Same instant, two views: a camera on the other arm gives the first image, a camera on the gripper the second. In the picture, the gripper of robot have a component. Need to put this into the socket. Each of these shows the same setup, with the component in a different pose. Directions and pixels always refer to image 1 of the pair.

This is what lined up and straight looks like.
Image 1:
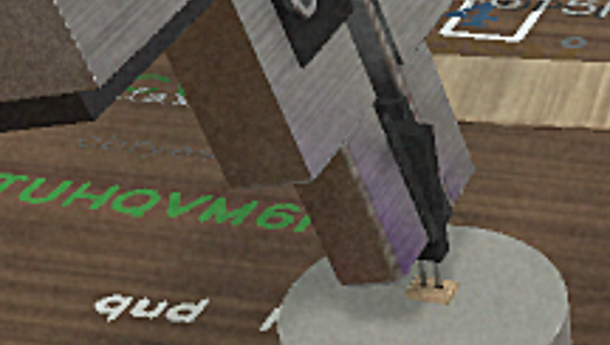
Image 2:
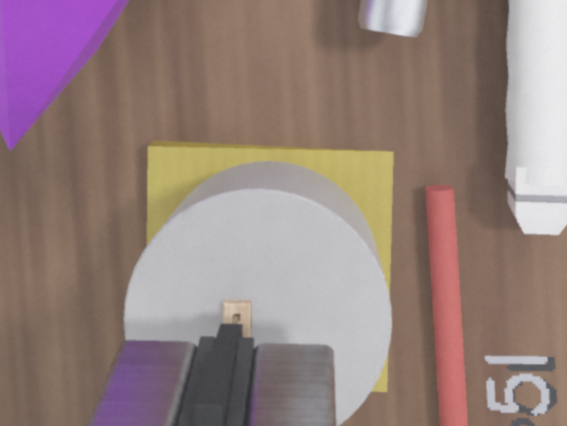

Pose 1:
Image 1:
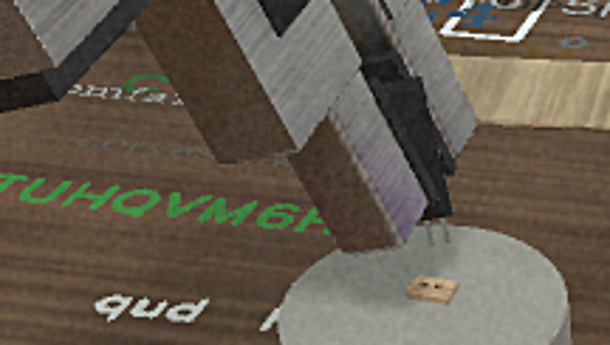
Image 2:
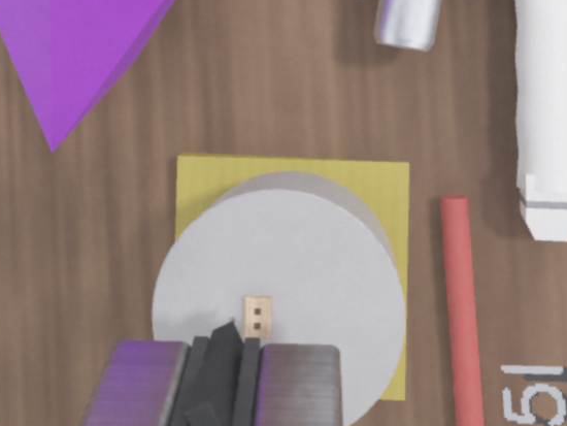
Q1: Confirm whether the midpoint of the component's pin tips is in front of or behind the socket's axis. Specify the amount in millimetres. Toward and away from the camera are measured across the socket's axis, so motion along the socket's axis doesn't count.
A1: Behind, 1.9 mm

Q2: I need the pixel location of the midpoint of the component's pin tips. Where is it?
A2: x=440, y=243

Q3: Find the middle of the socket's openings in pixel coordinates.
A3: x=431, y=285

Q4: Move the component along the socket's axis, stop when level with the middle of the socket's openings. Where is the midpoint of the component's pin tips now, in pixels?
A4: x=444, y=276

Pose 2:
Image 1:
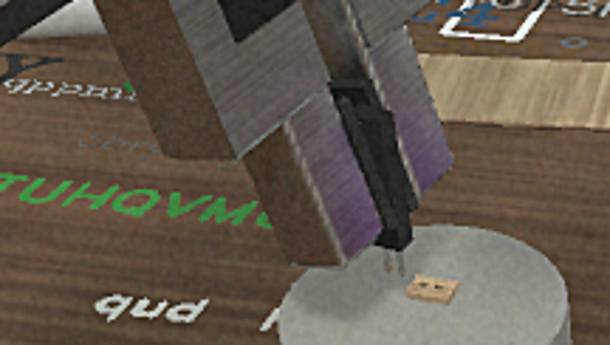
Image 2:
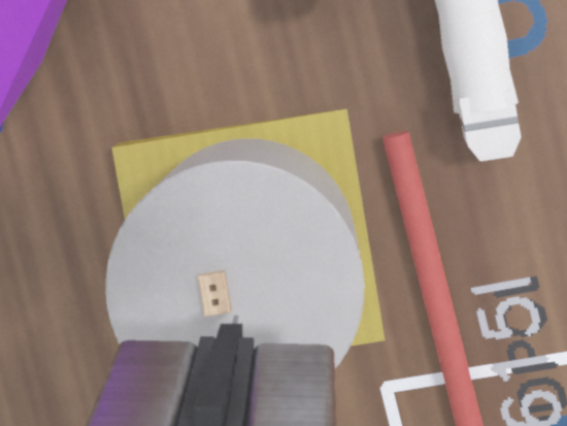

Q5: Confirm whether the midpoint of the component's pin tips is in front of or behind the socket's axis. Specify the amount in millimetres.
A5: In front, 1.6 mm

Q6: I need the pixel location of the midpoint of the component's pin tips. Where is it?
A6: x=396, y=273

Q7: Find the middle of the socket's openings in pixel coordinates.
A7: x=431, y=285

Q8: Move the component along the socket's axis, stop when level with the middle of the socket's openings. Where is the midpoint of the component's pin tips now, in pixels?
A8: x=399, y=295

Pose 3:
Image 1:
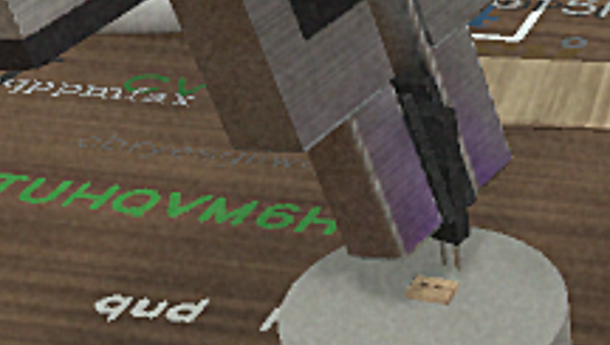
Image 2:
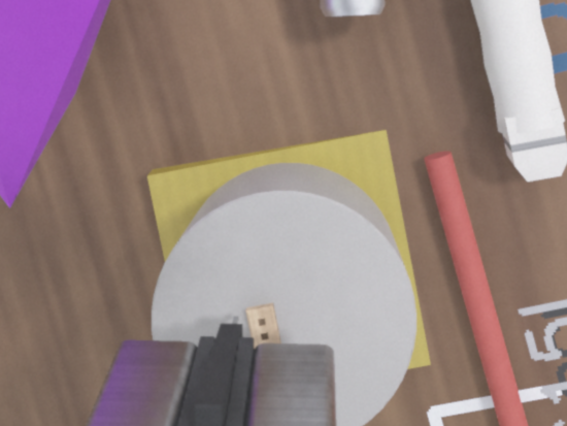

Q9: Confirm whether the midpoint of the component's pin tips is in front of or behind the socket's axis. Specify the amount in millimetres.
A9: Behind, 2.8 mm

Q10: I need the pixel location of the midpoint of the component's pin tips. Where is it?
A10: x=452, y=266

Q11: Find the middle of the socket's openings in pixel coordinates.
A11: x=431, y=285

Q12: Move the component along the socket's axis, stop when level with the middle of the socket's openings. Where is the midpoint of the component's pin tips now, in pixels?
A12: x=453, y=272
